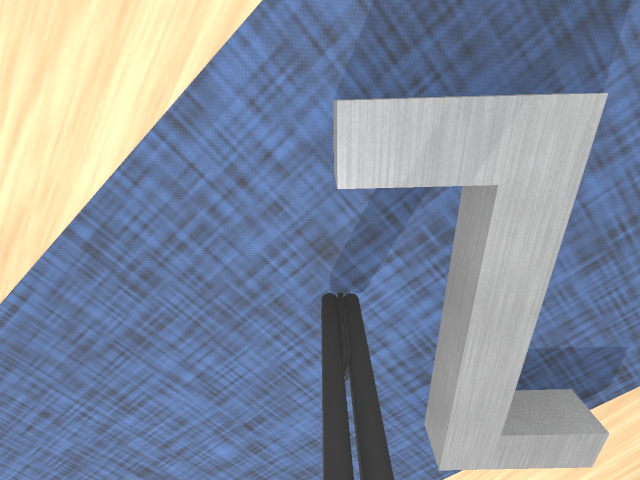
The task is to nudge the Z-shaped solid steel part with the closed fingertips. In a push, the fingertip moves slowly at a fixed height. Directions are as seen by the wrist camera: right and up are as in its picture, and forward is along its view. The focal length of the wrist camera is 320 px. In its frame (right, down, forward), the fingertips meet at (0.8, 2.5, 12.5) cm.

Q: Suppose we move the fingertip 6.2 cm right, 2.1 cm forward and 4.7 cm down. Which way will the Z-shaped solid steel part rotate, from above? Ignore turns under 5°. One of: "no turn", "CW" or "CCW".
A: CCW
